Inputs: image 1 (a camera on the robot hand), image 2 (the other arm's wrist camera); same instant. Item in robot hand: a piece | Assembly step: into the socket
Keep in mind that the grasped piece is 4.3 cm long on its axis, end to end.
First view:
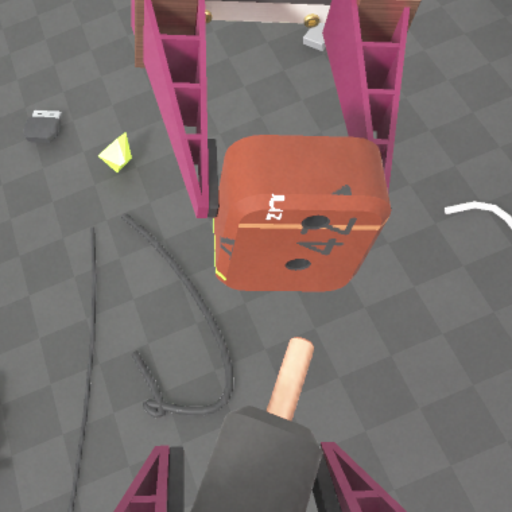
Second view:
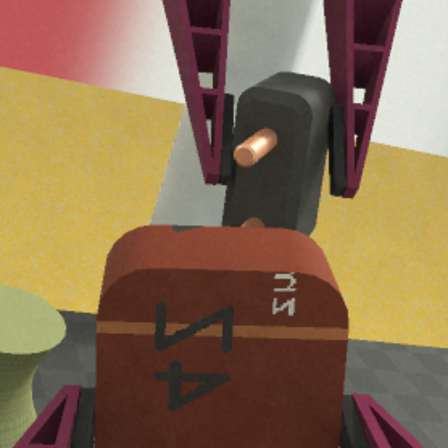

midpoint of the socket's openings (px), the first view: (306, 244)
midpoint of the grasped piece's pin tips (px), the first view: (296, 359)
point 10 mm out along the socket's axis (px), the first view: (311, 286)
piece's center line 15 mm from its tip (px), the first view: (271, 437)
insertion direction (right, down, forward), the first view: [-0.02, -0.84, 0.55]
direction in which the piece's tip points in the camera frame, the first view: [0.36, -0.79, 0.49]
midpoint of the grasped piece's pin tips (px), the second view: (237, 204)
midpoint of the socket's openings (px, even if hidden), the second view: (208, 319)
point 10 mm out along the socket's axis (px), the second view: (205, 289)
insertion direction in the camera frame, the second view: [0.00, 0.22, -0.98]
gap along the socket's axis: 28.8 mm
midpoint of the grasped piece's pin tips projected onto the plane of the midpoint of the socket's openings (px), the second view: (252, 273)
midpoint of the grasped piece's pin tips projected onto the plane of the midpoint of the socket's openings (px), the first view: (283, 225)
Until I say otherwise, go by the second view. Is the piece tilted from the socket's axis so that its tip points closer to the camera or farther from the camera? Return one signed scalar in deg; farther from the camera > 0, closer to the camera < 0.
-7
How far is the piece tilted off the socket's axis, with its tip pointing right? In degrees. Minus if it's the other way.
-21
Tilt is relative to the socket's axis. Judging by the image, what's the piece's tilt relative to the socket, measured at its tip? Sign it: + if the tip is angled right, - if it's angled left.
-21°
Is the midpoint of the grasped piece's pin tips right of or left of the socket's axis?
right
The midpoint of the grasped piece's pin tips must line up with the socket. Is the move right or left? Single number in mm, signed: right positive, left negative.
-7.8
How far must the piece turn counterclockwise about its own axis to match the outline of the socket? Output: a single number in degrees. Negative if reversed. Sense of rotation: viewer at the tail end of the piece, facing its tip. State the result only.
-4
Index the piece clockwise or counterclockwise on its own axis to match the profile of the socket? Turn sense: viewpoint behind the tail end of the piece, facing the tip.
clockwise
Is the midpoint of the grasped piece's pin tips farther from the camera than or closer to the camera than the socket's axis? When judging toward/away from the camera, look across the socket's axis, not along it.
closer
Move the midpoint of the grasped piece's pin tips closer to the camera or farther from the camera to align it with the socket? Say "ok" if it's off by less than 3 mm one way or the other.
farther
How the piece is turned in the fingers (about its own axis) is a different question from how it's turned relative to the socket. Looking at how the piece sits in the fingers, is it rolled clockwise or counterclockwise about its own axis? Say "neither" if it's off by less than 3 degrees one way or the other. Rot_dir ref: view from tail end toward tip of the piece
neither
